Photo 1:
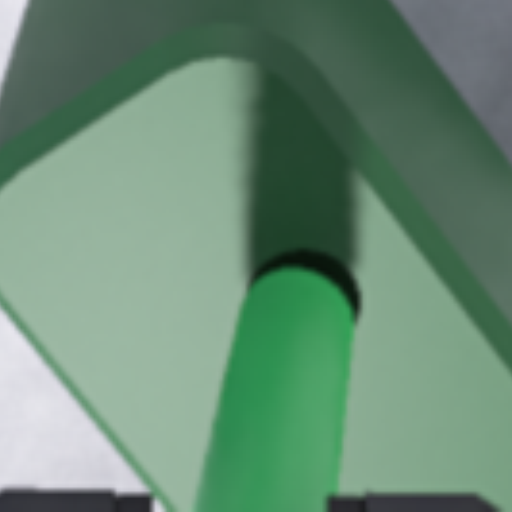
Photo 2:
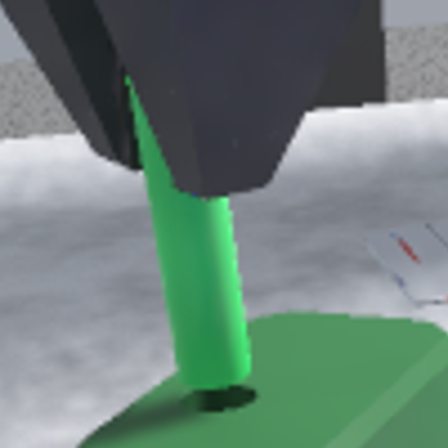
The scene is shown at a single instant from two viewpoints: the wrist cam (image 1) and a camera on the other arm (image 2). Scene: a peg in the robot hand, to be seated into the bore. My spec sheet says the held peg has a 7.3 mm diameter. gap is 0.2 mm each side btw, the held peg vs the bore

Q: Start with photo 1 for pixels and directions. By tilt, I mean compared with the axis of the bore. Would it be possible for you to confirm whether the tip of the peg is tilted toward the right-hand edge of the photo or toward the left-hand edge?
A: It is tilted toward the right-hand edge.
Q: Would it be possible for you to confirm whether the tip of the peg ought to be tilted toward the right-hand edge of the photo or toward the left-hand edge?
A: It ought to be tilted toward the left-hand edge.
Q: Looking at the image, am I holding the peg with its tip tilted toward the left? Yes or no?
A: No
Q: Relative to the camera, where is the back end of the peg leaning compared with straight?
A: Toward the camera
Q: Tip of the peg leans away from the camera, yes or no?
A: Yes
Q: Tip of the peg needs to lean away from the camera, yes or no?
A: No
